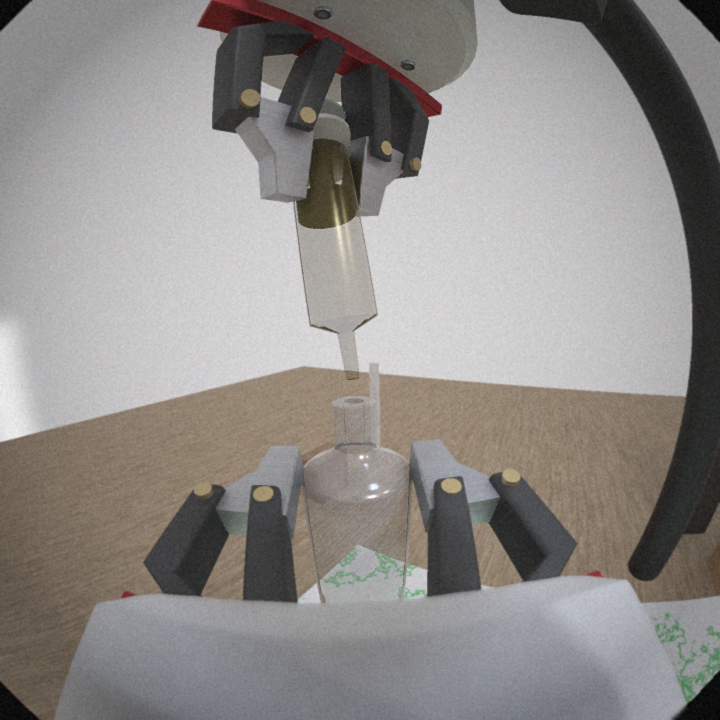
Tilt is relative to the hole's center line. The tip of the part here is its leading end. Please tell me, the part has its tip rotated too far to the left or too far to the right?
Too far to the right.
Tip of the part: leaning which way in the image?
Right
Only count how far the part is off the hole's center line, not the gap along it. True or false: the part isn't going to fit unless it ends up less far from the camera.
False
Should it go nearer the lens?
No
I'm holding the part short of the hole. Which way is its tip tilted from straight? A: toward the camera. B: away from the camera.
A
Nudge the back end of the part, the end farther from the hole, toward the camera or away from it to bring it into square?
Toward the camera
